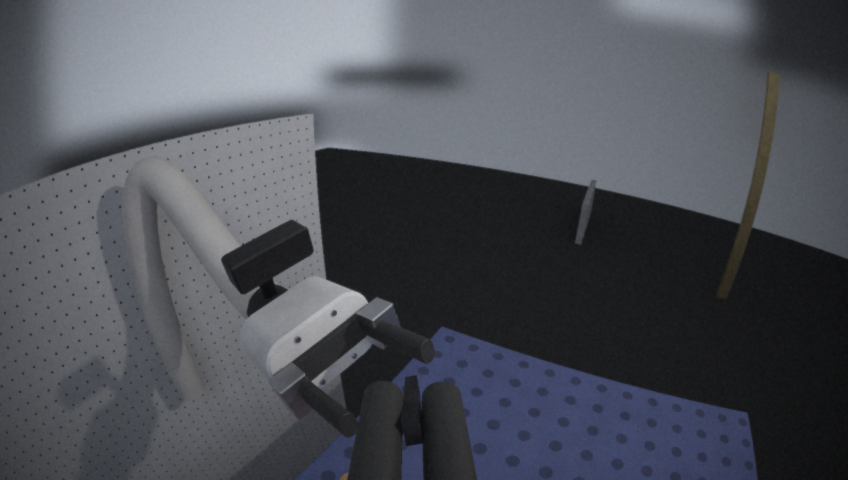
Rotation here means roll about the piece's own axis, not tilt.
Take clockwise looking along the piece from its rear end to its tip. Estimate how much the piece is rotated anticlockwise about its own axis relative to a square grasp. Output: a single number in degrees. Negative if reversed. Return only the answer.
+11
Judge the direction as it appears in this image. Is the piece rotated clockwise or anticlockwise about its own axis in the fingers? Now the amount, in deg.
Anticlockwise, 11 deg
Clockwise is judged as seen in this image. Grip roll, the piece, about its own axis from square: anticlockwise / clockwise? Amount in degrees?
Anticlockwise, 11 deg
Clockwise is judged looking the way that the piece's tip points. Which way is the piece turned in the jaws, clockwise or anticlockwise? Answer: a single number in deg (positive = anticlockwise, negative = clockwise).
+11
